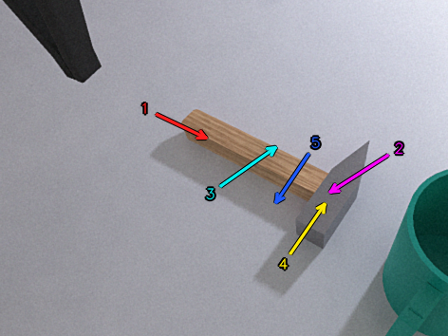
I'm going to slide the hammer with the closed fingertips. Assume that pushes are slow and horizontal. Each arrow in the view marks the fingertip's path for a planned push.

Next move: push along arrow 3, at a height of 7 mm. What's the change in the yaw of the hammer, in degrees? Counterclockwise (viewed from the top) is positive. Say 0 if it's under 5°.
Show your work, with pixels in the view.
The push goes from [220, 186] to [275, 147].
In the view, it goes mostly right.
The center of mass is at [327, 193]. Projected to the push's height, it's at [326, 197].
The push's line passes above the center of mass.
Pushing right, above the center of mass, turns it clockwise.
Answer: -29
